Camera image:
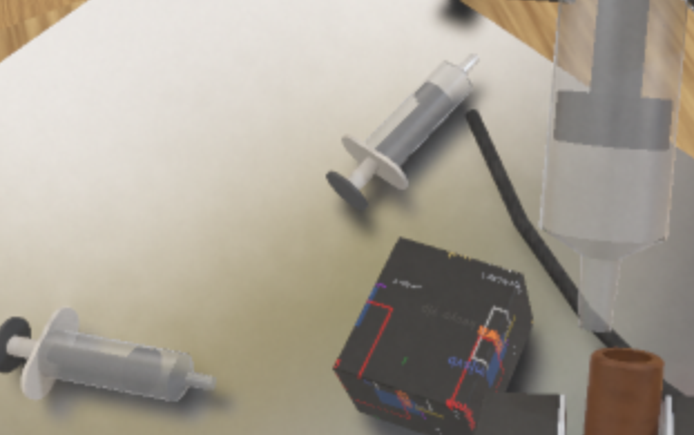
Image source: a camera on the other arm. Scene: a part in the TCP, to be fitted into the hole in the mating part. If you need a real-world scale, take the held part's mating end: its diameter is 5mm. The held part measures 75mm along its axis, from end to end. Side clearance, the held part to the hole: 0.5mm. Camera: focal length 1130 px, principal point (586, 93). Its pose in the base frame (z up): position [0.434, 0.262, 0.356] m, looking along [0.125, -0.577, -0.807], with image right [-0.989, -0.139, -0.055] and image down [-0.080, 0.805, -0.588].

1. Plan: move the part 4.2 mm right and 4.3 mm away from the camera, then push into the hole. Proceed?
No. That move goes the wrong way. Shift the part 4.2 mm right and 4.3 mm towards the camera. Then guide it straight in.
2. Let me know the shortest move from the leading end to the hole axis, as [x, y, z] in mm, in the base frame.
[-4.6, 2.4, 3.2]
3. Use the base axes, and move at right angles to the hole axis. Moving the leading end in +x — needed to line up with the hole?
no
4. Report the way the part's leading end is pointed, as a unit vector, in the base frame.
[0.01, 0.81, -0.59]
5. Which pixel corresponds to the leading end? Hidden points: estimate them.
(594, 328)
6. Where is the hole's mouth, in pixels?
(627, 355)
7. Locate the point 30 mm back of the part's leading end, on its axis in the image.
(616, 82)
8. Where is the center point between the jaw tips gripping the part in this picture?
(623, 1)
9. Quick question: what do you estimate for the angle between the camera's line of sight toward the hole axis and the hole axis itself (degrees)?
77°
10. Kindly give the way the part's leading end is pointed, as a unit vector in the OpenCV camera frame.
[-0.09, 1.00, 0.01]
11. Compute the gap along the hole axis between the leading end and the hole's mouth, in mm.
2.0 mm
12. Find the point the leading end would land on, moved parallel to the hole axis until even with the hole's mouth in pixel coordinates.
(593, 344)
